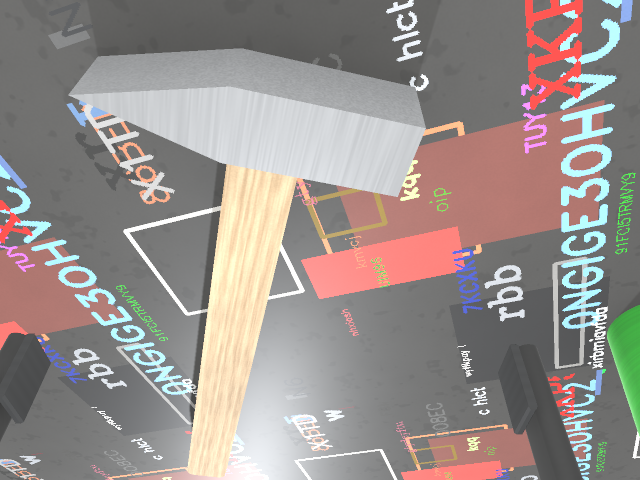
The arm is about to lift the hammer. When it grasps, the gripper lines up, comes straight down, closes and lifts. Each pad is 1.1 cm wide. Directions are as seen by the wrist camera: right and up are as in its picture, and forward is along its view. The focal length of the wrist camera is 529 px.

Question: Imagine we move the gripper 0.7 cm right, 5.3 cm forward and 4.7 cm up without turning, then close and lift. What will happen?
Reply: It slips out as the fingers close.

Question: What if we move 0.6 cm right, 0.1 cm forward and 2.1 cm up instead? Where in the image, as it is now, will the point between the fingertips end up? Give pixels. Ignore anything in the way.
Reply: [299, 263]

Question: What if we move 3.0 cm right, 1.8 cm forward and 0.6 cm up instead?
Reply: [390, 316]

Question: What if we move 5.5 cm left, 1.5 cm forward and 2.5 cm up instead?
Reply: [67, 246]

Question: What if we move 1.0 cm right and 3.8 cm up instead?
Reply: [315, 188]

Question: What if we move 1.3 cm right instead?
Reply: [329, 352]

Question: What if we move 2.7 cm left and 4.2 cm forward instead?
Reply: [198, 324]
